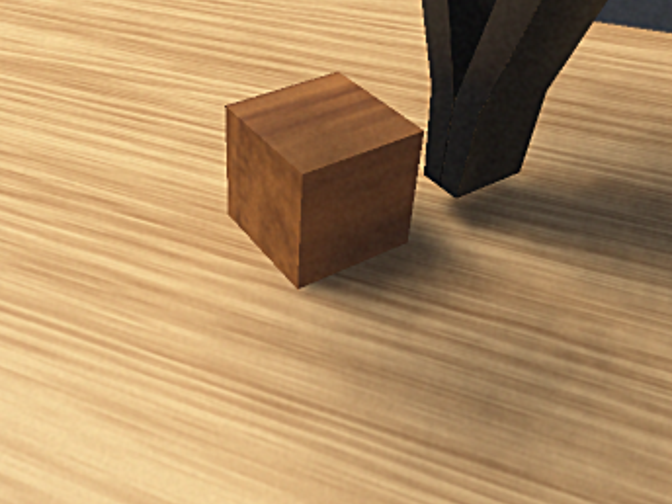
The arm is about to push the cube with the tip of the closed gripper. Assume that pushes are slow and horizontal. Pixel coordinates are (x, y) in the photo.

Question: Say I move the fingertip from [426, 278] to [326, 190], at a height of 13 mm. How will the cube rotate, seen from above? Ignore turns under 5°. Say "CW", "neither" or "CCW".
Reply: neither
